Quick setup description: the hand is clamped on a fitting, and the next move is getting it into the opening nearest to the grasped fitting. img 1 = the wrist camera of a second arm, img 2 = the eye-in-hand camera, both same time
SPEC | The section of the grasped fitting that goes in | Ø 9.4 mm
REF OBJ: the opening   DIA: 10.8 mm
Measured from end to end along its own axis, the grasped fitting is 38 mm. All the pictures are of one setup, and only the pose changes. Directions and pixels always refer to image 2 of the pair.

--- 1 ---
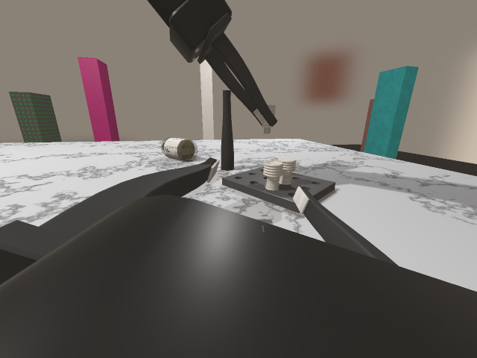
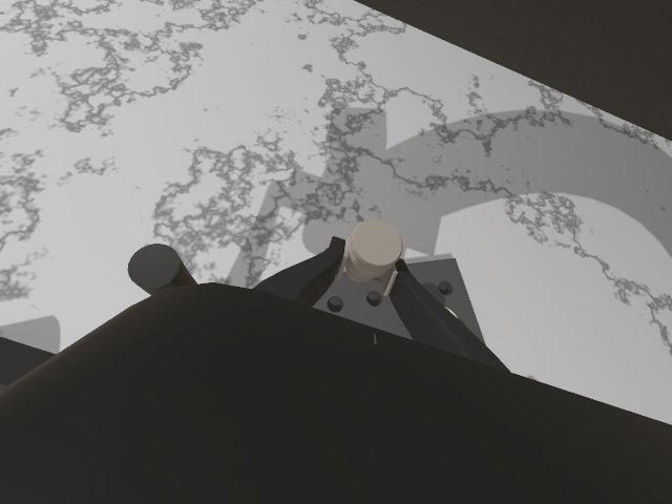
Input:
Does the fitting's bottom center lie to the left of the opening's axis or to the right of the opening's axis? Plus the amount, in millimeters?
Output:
Right, 1.0 mm

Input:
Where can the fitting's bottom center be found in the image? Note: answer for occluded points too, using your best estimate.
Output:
(356, 273)

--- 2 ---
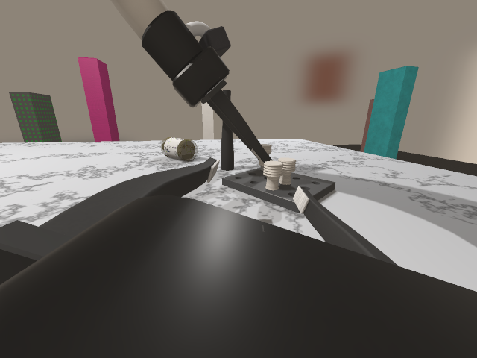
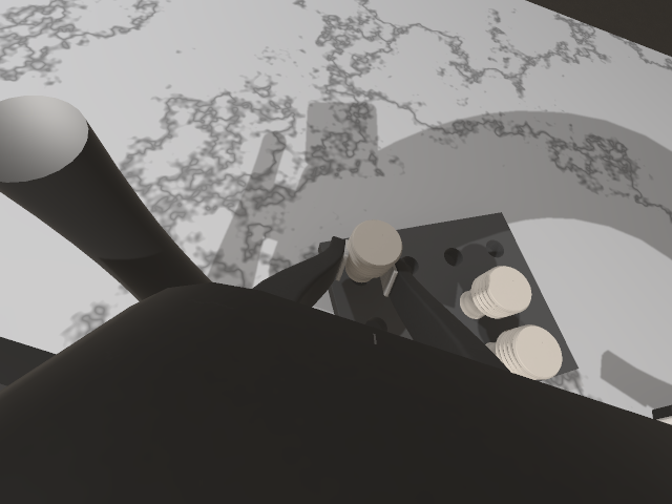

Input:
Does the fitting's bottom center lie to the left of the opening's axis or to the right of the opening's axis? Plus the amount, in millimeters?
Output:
Left, 2.1 mm

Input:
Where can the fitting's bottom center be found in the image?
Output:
(356, 273)

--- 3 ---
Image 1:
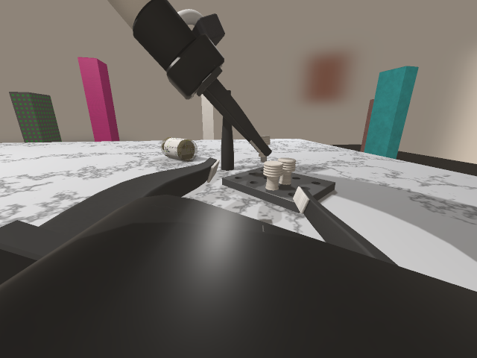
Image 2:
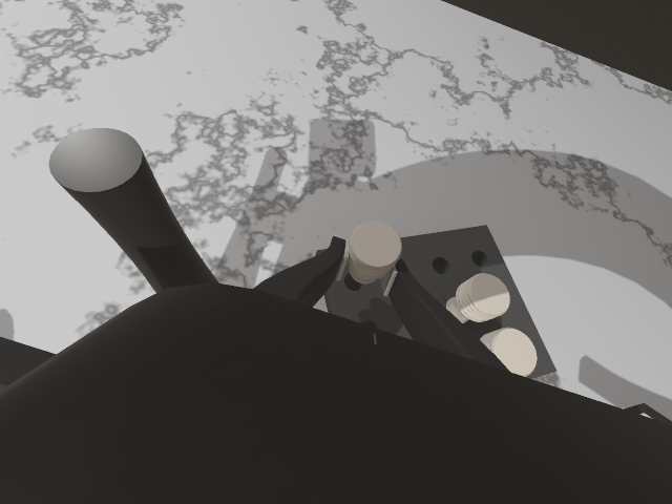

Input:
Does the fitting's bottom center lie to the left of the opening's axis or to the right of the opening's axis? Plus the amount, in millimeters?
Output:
Right, 0.7 mm

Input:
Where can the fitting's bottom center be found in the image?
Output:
(361, 275)

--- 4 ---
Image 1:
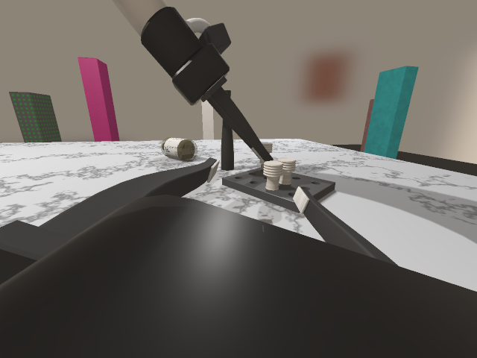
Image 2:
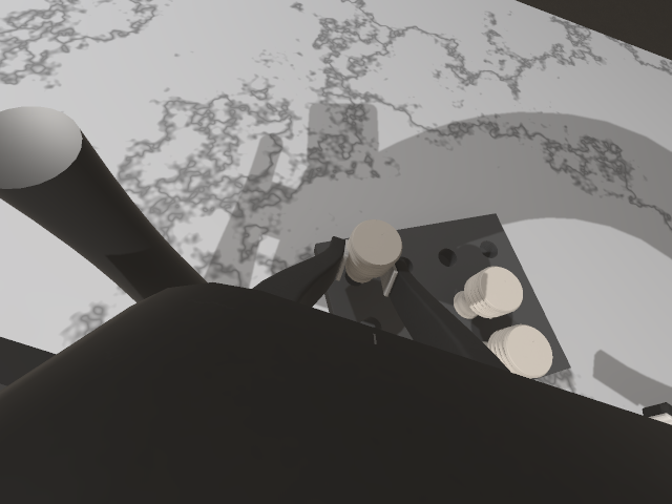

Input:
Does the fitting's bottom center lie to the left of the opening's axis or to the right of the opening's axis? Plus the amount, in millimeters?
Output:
Right, 0.1 mm

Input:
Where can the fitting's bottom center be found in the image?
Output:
(356, 274)
